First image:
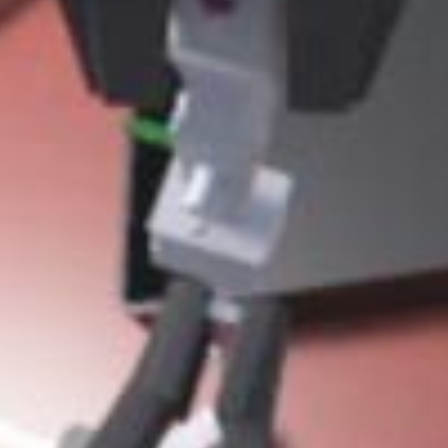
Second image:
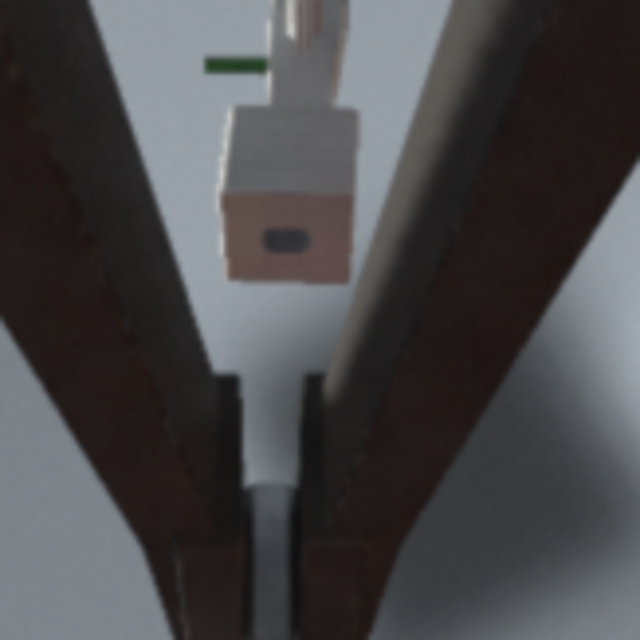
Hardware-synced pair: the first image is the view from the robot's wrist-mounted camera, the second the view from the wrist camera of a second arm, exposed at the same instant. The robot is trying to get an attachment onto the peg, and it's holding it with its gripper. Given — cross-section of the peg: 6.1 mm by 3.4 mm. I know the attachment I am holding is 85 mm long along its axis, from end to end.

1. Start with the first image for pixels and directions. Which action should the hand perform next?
Swing the attachment's rear end 4° to the left and 2° further from the camera, pivoting on its leading end. Roll it 2° anticlockwise, as seen from its rear end. Move the attachment 1.5 mm to the left and 1.2 mm further from the camera. Then slide it straight on.
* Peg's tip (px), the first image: (224, 311)
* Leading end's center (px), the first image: (219, 238)
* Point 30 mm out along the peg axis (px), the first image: (212, 254)
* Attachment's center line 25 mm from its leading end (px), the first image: (221, 176)
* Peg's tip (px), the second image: (270, 492)
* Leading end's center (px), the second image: (285, 240)
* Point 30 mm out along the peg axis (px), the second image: (270, 296)
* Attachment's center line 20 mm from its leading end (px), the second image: (297, 130)
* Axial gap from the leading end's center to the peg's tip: 39.1 mm
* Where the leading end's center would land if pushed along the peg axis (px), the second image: (287, 490)
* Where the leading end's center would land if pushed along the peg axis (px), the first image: (233, 315)
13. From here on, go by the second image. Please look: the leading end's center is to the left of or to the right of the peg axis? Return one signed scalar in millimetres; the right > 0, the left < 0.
1.9
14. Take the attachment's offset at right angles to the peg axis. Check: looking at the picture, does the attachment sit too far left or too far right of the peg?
Too far right
